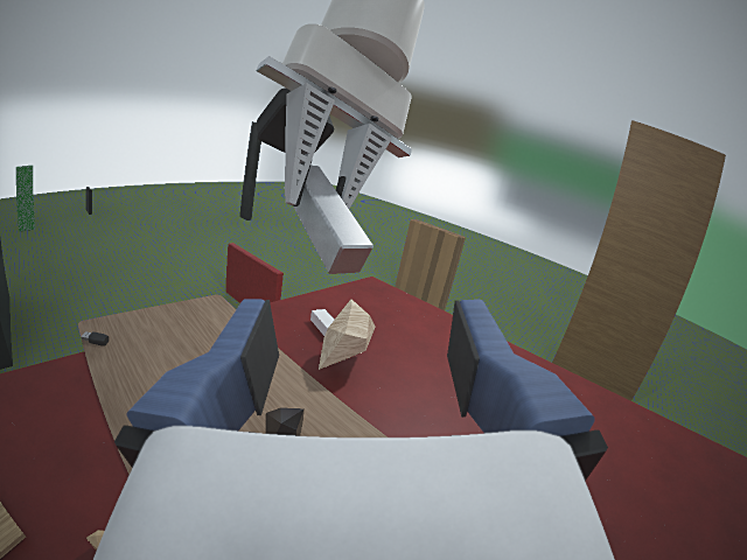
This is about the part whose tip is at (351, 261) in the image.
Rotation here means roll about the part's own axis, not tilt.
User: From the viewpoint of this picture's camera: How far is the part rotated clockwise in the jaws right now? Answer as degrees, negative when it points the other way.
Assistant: -18
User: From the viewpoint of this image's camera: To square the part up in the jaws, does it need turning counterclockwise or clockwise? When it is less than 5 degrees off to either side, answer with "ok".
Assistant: Clockwise
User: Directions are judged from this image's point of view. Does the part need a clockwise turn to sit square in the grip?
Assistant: Yes
